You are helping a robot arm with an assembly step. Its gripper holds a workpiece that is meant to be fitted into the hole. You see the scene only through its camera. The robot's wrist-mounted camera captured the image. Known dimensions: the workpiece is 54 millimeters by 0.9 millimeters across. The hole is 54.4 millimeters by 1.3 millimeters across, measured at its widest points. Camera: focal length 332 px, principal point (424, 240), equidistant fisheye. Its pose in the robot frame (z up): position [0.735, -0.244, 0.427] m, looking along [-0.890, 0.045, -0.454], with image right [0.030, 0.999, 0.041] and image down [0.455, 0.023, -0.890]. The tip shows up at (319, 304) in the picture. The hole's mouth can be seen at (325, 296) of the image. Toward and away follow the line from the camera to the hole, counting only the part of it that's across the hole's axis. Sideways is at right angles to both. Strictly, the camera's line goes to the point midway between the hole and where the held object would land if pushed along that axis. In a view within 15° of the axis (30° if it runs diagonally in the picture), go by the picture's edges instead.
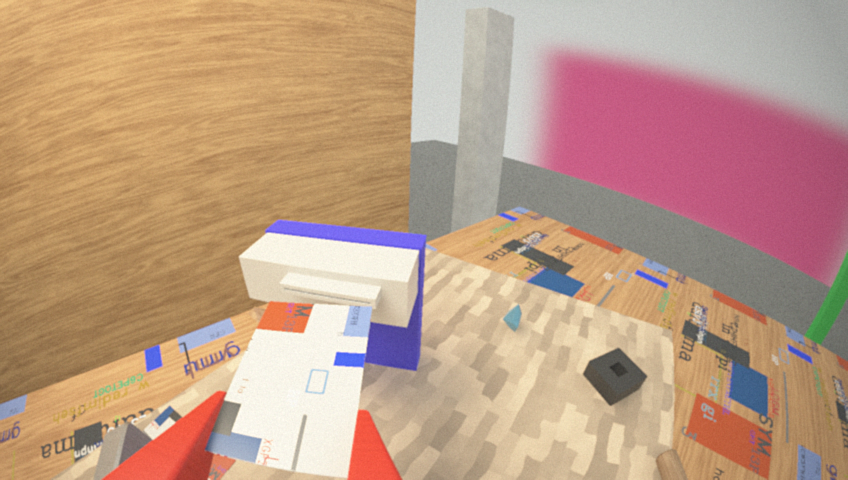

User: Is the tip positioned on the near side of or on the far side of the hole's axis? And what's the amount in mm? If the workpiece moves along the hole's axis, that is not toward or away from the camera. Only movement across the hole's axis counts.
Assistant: near side, 11.4 mm
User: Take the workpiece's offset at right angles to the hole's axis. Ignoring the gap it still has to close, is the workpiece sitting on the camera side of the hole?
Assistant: Yes
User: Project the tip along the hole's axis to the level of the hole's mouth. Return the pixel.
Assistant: (333, 283)
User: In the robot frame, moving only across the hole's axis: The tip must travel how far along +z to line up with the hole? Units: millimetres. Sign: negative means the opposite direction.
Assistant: -9.6
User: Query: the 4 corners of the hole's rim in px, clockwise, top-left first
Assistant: (285, 288), (368, 302), (368, 304), (285, 289)
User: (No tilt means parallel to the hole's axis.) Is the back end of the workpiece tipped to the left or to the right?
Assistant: right
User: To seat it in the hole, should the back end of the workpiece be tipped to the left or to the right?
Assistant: left
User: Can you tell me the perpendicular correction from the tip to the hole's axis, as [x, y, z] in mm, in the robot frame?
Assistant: [-1.1, -6.0, -9.6]
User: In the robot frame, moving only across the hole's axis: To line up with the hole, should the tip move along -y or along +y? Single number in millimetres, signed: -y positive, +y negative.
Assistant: +6.0
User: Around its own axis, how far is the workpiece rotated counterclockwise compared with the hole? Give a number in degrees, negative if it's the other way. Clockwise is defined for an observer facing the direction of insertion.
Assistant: 0
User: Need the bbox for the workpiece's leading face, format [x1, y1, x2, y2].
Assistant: [272, 300, 369, 307]
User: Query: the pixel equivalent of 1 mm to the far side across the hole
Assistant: 1.2
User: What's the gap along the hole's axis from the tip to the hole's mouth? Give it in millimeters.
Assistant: 19.1 mm
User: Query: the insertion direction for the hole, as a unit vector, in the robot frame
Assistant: [-0.98, 0.18, 0.00]
